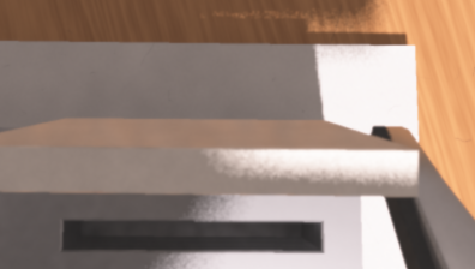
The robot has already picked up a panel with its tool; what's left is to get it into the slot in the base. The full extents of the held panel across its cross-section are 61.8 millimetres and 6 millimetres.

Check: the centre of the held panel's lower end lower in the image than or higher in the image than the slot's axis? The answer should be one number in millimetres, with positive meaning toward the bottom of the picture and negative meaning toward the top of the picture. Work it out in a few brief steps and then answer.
Leading end at (195, 131), slot at (192, 235)
Gap along the axis ≈ 5.0 mm
Pushed straight in, it lands at (195, 132)
Its miss has a component of 103.3 px toward the top of the picture
Scale that way ≈ 4.17 px/mm
Offset = 103.3 / 4.17 = 24.8 mm
=> -24.8
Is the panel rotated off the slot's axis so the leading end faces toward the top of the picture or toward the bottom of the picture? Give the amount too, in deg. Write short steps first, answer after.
Leading end at (195, 131)
50 mm back along its center line: (184, 155)
If it were straight, that would be at (201, 118)
The difference has a component of 37.4 px toward the bottom of the picture
At about 6.41 px/mm, that's 37.4 / 6.41 = 5.8 mm
Its tail end leans asin(5.8 / 50) = 7° that way, so its leading end points toward the top of the picture
=> Up, 7°
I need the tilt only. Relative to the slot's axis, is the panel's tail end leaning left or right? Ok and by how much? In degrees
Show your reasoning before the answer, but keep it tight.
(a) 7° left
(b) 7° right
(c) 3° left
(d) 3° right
Leading end at (195, 131)
50 mm back along its center line: (184, 155)
If it were straight, that would be at (201, 118)
The difference has a component of 16.9 px left
At about 6.37 px/mm, that's 16.9 / 6.37 = 2.7 mm
Its tail end leans asin(2.7 / 50) = 3° that way, so its leading end points right
=> c
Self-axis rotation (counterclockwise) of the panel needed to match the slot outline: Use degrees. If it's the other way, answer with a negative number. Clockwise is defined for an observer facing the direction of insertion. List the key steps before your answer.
Across its leading end, its midline runs from (66, 130) to (326, 133)
Matched to the slot, that would run from (66, 130) to (326, 133)
So it's rolled about 0°
=> 0
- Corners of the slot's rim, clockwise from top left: (62, 220), (321, 222), (322, 251), (61, 250)
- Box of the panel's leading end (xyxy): [66, 118, 326, 145]
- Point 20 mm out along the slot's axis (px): (193, 248)
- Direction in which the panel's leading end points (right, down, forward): [0.03, 0.02, 1.00]
